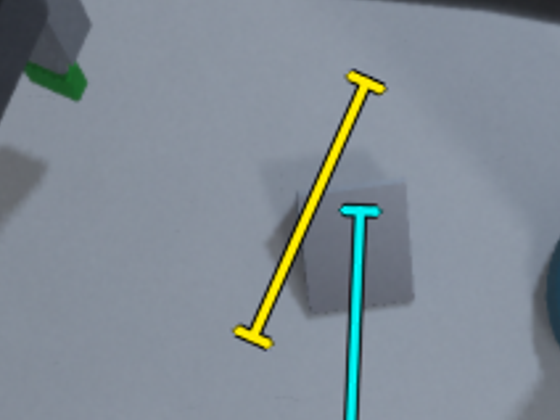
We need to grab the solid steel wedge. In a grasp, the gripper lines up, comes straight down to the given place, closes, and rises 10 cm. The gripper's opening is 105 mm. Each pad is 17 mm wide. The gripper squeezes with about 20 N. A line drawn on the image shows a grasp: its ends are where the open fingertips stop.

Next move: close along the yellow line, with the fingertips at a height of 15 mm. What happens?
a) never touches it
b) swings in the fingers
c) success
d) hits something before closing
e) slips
e
